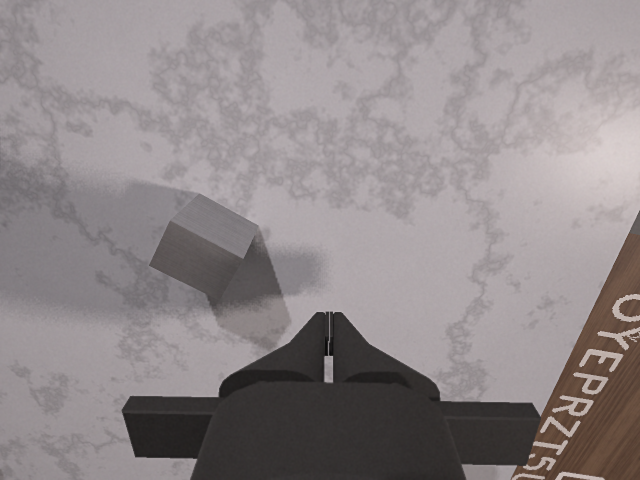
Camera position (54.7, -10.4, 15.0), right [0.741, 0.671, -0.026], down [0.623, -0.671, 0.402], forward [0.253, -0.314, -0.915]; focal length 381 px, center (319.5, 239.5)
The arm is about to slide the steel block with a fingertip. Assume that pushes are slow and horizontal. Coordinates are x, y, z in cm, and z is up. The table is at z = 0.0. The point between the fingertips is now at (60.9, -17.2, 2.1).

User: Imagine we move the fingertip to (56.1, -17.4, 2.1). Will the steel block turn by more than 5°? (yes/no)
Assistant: yes
